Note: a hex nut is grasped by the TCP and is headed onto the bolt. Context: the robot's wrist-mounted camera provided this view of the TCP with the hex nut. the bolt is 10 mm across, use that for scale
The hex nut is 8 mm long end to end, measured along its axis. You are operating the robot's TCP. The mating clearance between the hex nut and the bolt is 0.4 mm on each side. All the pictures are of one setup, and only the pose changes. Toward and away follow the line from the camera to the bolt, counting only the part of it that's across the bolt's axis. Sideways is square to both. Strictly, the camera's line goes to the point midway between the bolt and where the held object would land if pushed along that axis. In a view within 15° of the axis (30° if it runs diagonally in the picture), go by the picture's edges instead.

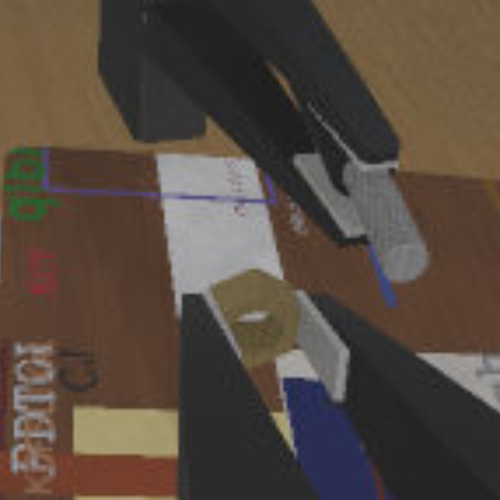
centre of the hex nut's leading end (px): (247, 303)
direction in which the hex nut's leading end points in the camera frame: [0.01, -0.64, 0.77]

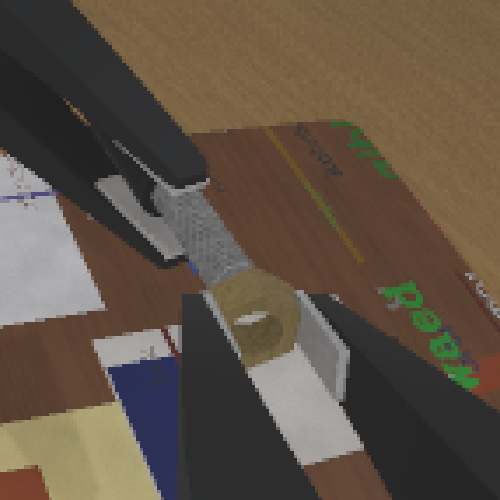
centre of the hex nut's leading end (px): (247, 303)
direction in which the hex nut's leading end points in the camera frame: [0.01, -0.64, 0.77]

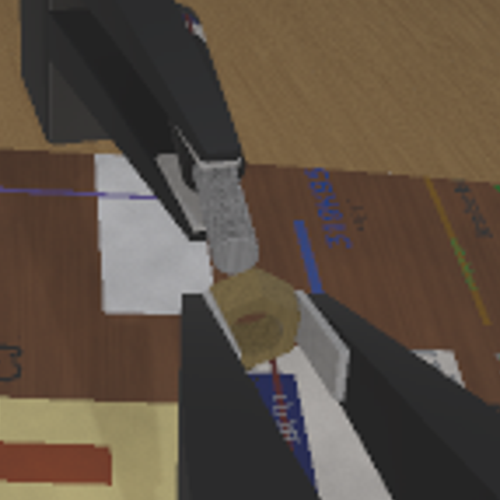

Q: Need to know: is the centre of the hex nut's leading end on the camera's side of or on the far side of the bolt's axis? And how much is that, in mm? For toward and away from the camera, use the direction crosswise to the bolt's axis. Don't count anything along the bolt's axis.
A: 0.0 mm
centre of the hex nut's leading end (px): (247, 303)
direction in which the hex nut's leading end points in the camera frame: [0.01, -0.64, 0.77]

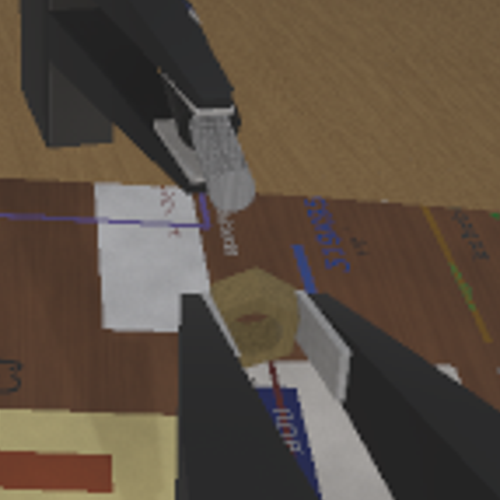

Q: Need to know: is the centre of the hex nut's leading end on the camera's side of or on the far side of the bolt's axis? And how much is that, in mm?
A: 10.1 mm to the far side
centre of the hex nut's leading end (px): (249, 302)
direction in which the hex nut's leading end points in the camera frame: [0.09, -0.66, 0.75]
